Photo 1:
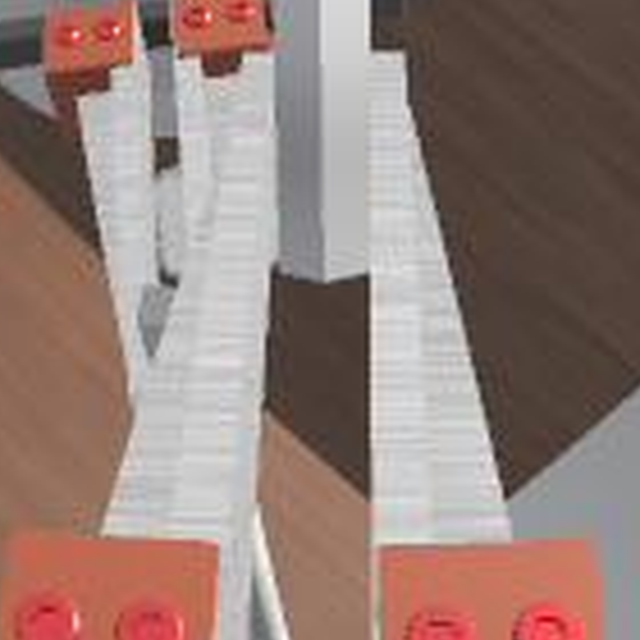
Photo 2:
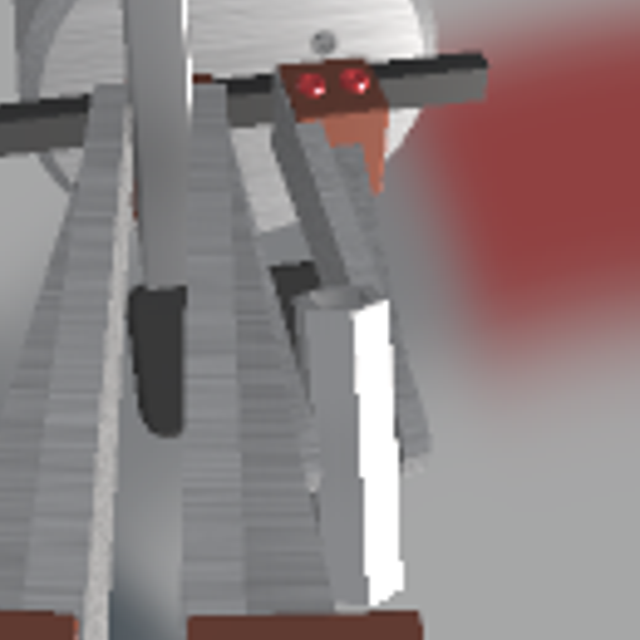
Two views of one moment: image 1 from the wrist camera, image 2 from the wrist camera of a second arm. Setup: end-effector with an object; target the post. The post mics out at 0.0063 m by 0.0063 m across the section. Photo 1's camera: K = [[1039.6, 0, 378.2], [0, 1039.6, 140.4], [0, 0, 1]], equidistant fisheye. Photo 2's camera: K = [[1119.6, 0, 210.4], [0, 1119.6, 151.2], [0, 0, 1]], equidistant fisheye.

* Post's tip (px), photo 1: (161, 305)
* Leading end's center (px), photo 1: (326, 263)
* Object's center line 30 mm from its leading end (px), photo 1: (323, 30)
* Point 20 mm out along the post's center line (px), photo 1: (137, 209)
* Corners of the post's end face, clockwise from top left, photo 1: (142, 286), (186, 287), (181, 324), (136, 323)
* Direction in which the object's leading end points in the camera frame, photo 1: [0.00, 0.96, 0.26]
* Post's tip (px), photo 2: (168, 269)
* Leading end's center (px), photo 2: (339, 297)
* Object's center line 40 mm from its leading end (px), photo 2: (356, 554)
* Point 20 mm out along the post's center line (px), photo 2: (174, 371)
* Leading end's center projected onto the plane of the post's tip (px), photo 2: (345, 242)
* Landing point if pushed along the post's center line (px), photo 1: (329, 310)
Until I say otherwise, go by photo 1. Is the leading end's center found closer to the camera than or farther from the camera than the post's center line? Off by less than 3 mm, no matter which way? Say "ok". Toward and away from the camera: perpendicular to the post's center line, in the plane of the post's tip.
Closer
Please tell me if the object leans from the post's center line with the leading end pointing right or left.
Left
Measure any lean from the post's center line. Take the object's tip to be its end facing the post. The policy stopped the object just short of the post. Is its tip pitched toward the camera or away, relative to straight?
Its tip is pitched toward the camera.
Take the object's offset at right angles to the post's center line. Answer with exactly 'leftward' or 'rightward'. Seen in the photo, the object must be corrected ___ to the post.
leftward
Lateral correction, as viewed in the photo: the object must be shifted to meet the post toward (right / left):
Left
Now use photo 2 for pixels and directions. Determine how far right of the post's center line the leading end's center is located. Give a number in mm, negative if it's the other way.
22.4
